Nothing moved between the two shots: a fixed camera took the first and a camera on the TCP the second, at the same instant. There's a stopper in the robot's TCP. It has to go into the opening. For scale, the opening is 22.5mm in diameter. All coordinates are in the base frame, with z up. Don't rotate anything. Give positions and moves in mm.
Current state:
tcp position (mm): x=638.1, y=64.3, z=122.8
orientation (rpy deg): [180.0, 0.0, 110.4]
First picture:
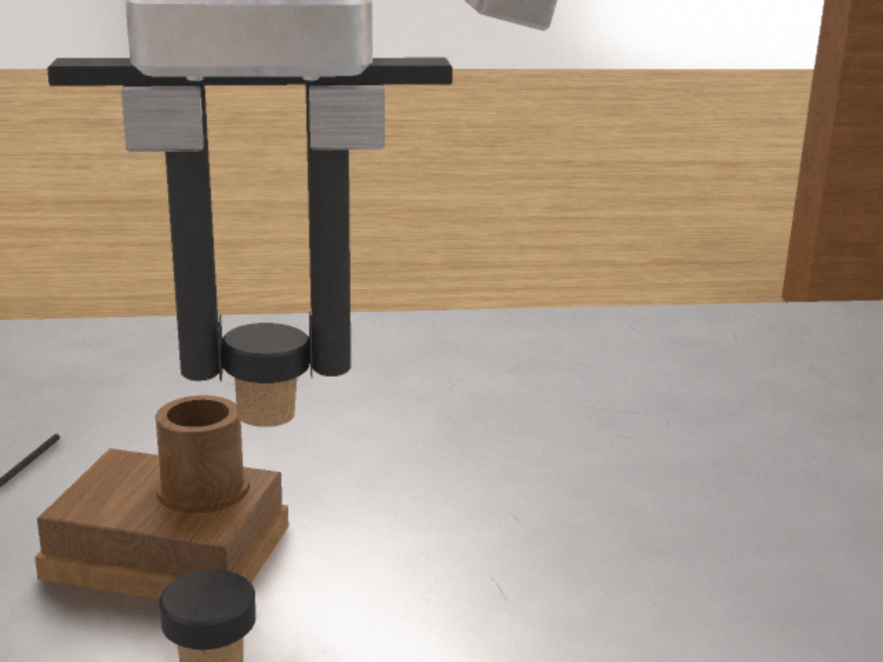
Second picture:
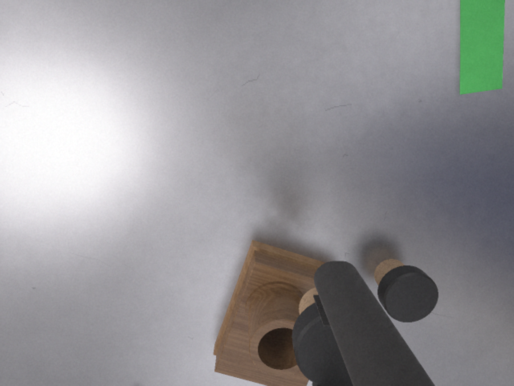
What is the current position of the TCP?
x=638.1, y=64.3, z=122.8
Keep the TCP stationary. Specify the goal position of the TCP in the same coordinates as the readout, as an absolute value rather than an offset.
x=638.1, y=64.3, z=122.8
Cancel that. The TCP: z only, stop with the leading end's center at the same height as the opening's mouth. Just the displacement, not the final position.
x=0.0, y=0.0, z=-6.8
